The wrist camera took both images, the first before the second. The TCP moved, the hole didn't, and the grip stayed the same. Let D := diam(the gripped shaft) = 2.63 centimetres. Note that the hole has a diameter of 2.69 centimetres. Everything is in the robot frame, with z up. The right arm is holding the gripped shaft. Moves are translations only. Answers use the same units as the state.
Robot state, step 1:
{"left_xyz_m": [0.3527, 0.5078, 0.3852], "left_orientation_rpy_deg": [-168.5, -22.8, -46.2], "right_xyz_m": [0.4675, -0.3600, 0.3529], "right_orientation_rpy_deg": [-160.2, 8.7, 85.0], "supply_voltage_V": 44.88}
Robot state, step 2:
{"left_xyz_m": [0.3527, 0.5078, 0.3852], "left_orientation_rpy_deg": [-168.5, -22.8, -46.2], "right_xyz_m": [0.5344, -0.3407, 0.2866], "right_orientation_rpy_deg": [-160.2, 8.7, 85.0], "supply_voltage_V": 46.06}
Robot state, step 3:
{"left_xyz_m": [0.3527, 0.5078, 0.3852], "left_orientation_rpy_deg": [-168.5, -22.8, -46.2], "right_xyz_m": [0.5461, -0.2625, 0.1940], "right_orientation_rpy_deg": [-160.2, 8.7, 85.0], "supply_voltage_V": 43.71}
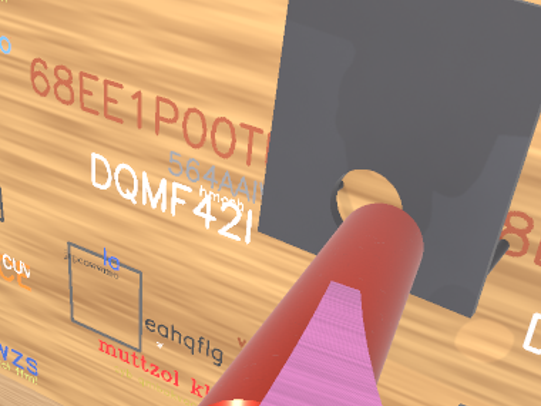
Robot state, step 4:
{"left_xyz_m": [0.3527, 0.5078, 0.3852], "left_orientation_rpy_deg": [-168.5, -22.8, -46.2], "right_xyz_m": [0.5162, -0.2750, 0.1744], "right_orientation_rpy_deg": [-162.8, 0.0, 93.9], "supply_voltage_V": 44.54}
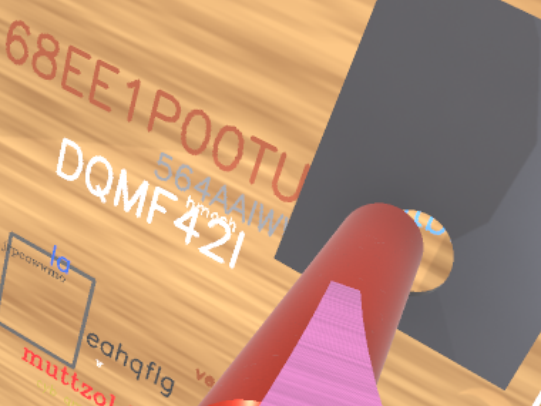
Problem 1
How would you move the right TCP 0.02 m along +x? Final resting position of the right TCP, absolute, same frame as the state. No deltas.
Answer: [0.5362, -0.2750, 0.1744]
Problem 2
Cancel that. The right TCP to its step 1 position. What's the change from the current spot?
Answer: [-0.0487, -0.0850, 0.1785]
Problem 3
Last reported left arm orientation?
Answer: [-168.5, -22.8, -46.2]
